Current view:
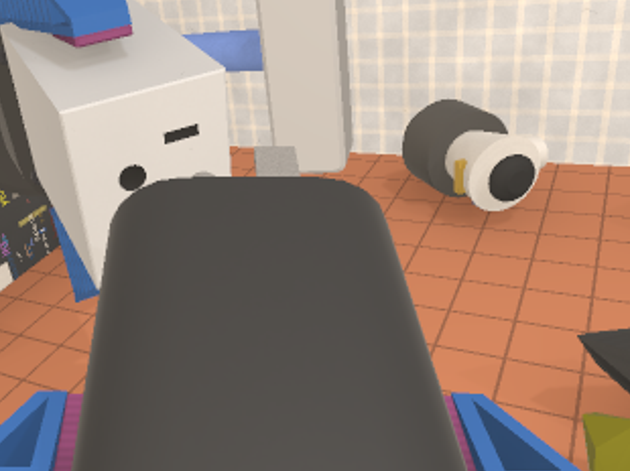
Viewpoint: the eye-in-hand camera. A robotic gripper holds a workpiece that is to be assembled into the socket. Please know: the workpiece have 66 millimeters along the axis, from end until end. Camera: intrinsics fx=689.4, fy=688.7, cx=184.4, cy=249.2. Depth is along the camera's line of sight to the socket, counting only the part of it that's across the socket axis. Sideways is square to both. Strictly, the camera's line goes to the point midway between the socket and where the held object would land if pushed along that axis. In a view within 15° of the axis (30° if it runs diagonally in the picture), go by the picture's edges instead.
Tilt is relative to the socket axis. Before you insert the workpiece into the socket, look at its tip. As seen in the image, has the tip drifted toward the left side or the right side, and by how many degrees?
The right side, 23.1 degrees
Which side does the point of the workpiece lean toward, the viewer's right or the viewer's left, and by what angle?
The viewer's right, 23.1°
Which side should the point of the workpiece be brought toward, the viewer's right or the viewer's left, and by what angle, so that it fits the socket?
The viewer's left, 23.1°
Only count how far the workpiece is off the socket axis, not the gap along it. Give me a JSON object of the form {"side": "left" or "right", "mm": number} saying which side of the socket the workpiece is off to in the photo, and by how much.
{"side": "right", "mm": 8.9}
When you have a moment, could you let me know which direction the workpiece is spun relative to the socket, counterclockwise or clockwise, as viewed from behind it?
Clockwise
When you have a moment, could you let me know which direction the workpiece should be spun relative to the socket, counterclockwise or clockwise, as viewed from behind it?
Counterclockwise
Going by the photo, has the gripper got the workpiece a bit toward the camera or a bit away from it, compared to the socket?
A bit toward the camera, 5.1 mm.
